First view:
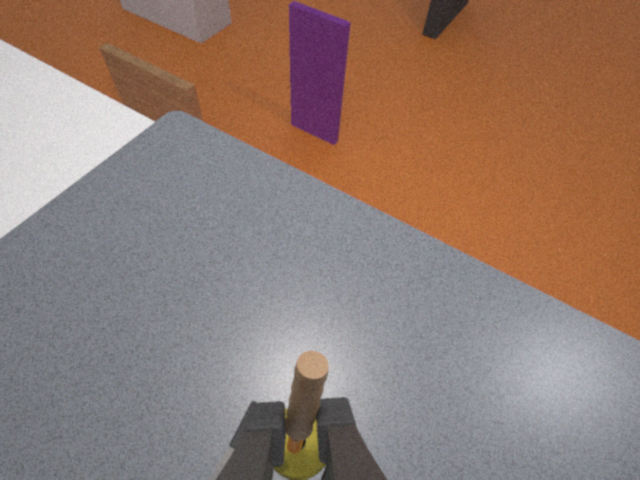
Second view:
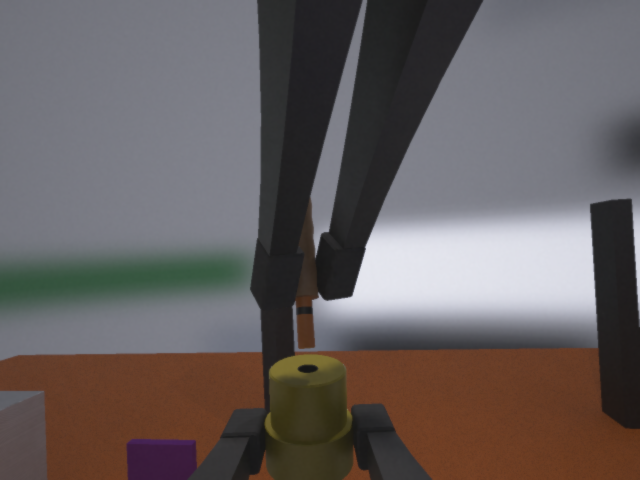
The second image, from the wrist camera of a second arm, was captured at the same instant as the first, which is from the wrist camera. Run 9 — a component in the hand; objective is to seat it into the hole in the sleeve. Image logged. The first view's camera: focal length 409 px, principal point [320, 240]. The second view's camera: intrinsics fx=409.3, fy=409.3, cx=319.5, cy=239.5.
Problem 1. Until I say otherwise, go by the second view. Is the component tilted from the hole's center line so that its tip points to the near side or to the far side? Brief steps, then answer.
If it were straight, the component would be seen about 69° from end-on
It's seen about 94° from end-on
Its rear end leans 94 - 69 = 25° to the far side, so its tip points to the near side
Answer: Near side
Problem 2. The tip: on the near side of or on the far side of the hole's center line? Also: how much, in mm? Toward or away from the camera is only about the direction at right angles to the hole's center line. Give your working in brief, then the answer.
Tip at [306, 347], hole at [307, 368]
Gap along the axis ≈ 5.9 mm
Pushed straight in, it lands at [307, 371]
Its miss has a component of 2.8 px to the near side
Scale that way ≈ 1.71 px/mm
Offset = 2.8 / 1.71 = 1.6 mm
Answer: 1.6 mm to the near side
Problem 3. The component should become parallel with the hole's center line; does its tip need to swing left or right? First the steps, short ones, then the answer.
Tip at [306, 347]
20 mm back along its center line: [301, 267]
If it were straight, that would be at [304, 266]
The difference has a component of 3.3 px left
At about 4.06 px/mm, that's 3.3 / 4.06 = 0.8 mm
Its rear end leans asin(0.8 / 20) = 2° that way, so its tip points right
Answer: Left
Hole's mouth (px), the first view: [297, 441]
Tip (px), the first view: [294, 446]
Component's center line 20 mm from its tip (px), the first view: [302, 410]
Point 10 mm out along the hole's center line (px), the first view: [296, 440]
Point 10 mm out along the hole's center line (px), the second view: [306, 329]
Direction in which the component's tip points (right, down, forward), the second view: [0.07, 0.94, -0.32]
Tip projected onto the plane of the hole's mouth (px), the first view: [294, 446]
